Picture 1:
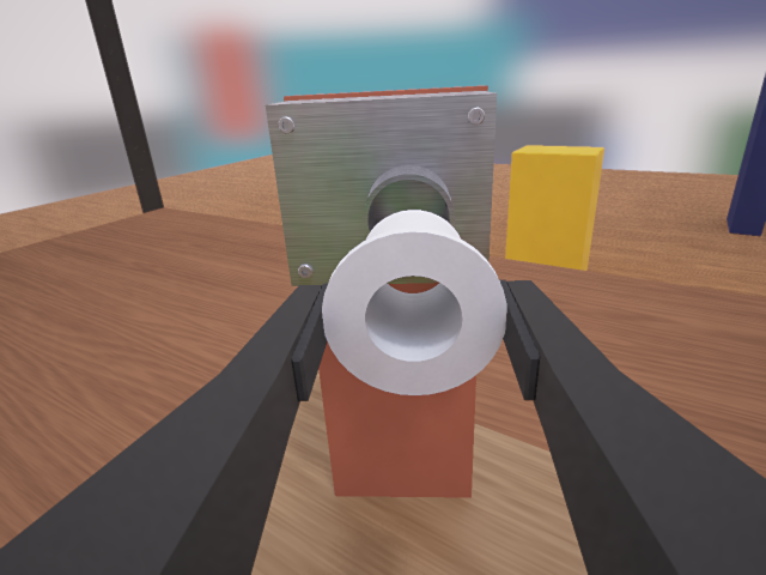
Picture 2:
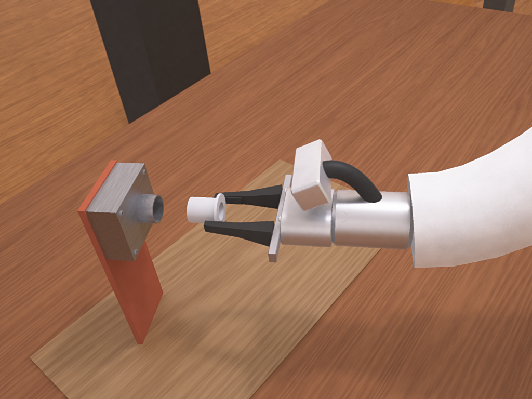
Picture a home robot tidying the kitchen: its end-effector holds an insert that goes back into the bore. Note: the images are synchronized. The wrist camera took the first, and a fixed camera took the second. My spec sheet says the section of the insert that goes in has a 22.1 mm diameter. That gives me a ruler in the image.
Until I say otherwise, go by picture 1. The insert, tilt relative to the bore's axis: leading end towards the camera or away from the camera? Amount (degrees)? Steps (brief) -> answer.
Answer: Leading end at [413, 260]
20 mm back along its center line: [413, 302]
If it were straight, that would be at [413, 302]
The difference has a component of 0.0 px away from the camera
At about 5.13 px/mm, that's 0.0 / 5.13 = 0.0 mm
Its back end leans asin(0.0 / 20) = 0° that way
Final answer: 0 degrees

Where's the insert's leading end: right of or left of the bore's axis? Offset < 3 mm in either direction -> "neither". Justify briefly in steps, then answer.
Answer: Leading end at [413, 260], bore at [408, 220]
Gap along the axis ≈ 29.5 mm
Pushed straight in, it lands at [412, 221]
Its miss has a component of 4.5 px right
Scale that way ≈ 3.67 px/mm
Offset = 4.5 / 3.67 = 1.2 mm
Final answer: neither
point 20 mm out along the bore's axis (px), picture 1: [407, 244]
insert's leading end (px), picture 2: [191, 209]
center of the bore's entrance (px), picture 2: [158, 209]
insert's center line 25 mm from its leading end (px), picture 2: [219, 211]
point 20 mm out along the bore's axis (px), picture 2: [180, 210]
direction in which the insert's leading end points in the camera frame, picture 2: [-0.98, -0.04, 0.19]
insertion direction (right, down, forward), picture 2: [-0.98, -0.04, 0.19]
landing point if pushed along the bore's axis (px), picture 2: [158, 208]
